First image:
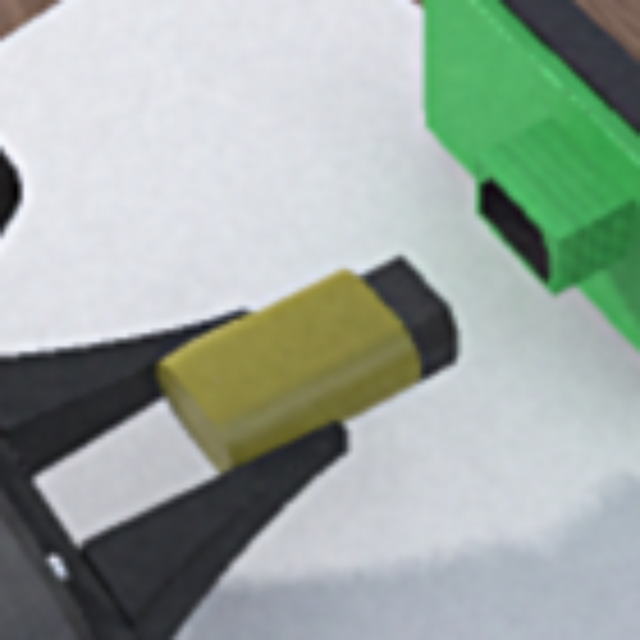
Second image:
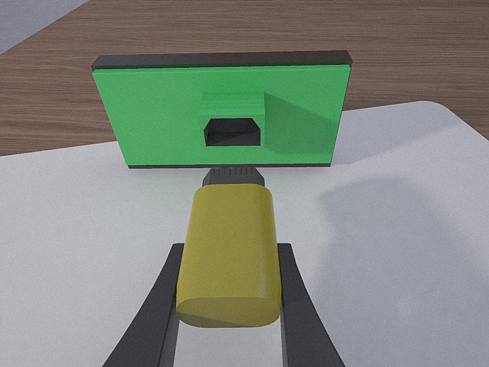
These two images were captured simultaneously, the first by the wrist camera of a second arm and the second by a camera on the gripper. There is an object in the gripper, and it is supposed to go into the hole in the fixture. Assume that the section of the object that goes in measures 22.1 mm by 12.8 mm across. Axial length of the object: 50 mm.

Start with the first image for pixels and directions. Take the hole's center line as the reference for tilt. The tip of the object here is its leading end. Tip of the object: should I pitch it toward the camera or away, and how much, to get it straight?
Toward, 3°

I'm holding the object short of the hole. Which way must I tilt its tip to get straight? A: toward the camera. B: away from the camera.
A

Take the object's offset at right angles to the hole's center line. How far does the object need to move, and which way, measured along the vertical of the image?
4.7 mm toward the top

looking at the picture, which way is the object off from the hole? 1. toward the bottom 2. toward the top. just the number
1

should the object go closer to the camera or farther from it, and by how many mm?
closer to the camera, 4.8 mm

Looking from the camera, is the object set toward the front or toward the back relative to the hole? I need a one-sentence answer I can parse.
It is set toward the back.
